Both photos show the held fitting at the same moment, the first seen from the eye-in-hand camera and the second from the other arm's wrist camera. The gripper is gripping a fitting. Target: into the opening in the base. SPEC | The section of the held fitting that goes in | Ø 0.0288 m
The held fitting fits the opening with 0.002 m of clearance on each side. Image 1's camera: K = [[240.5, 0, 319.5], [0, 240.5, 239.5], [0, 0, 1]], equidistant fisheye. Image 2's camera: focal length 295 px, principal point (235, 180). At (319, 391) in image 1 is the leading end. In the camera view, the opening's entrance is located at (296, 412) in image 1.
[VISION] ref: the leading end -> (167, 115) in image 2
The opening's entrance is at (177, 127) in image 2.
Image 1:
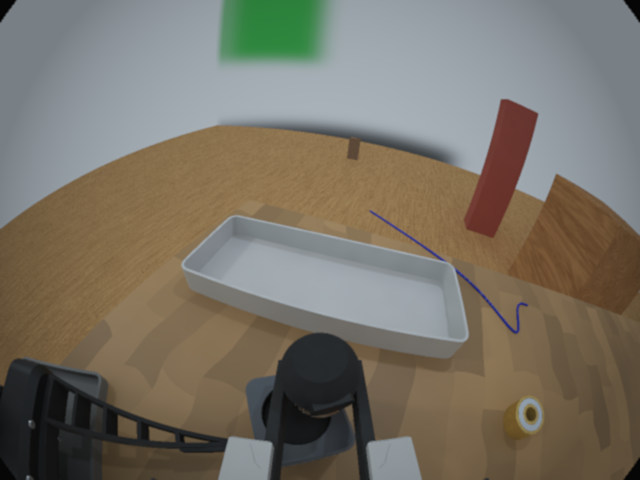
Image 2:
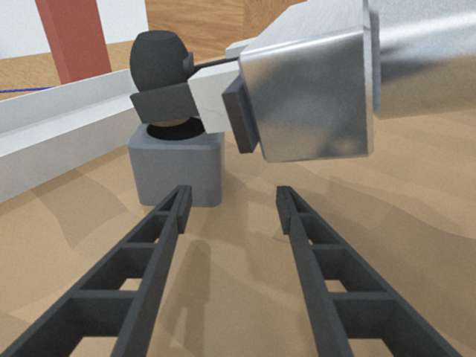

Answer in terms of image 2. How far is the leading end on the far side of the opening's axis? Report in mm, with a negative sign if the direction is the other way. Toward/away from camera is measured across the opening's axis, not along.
15.7
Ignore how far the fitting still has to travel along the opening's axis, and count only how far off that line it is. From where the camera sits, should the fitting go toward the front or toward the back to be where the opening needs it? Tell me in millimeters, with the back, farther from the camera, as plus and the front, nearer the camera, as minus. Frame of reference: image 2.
-15.7 mm
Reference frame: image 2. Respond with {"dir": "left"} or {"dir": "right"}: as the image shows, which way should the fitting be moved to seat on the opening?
{"dir": "right"}
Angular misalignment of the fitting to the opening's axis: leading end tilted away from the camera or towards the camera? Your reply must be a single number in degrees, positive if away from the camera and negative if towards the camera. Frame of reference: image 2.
5
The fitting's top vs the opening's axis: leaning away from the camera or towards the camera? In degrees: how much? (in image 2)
Towards, 5°
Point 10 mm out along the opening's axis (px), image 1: (296, 408)
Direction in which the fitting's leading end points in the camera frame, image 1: [0.00, 0.79, 0.62]
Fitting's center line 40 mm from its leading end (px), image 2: (158, 44)
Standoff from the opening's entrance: 1.4 mm
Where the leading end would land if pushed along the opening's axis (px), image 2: (168, 117)
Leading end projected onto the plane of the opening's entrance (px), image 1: (319, 392)
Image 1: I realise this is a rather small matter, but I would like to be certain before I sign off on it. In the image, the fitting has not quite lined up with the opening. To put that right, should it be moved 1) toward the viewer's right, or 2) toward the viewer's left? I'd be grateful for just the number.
2
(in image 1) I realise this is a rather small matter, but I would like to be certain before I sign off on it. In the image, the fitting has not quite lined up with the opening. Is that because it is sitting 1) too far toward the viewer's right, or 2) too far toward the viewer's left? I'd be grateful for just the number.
1
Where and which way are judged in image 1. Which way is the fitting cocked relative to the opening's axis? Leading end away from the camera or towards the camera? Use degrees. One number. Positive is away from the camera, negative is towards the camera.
3
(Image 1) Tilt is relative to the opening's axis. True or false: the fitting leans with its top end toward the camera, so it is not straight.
True
